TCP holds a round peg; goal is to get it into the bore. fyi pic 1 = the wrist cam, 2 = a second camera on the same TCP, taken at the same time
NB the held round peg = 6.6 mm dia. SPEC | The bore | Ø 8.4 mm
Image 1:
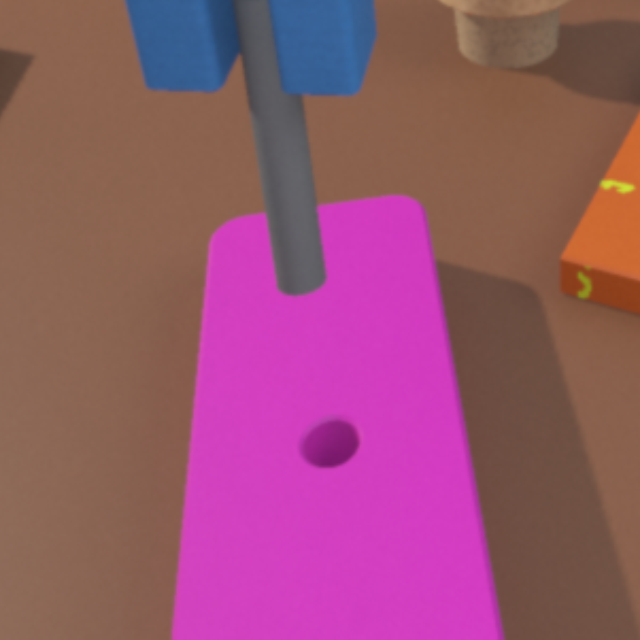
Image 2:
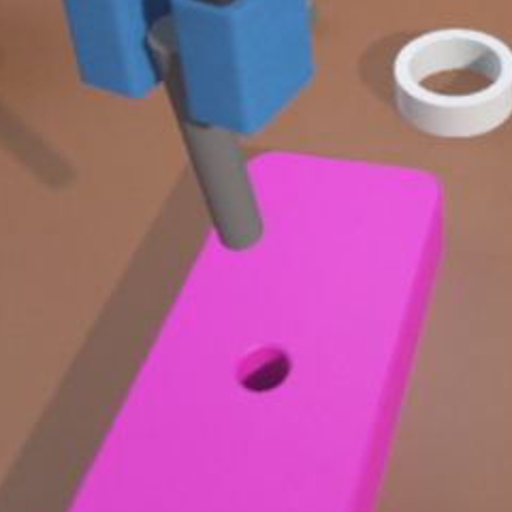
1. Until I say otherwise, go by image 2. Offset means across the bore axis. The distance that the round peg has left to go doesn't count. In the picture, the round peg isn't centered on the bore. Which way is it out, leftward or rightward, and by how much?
Rightward, 0.7 mm
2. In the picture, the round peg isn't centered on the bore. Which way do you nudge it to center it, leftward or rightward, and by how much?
Leftward, 0.7 mm
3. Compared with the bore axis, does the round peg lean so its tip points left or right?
Right
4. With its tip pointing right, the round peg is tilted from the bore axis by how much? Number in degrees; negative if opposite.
4
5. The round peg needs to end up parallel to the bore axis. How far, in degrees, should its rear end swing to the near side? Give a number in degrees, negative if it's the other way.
-8
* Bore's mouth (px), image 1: [331, 441]
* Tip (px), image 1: [301, 281]
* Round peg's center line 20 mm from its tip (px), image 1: [282, 147]
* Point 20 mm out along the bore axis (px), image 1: [316, 343]
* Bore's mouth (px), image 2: [263, 367]
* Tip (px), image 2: [241, 231]
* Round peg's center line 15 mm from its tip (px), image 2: [221, 168]
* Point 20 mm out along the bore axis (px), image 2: [247, 286]
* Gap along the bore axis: 31.9 mm
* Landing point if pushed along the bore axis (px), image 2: [267, 366]
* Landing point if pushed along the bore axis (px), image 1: [327, 443]
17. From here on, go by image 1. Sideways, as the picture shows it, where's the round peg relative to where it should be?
Too far left
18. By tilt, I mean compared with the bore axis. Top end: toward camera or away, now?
away
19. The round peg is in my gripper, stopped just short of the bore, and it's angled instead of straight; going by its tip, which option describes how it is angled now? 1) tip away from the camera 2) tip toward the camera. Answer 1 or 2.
2
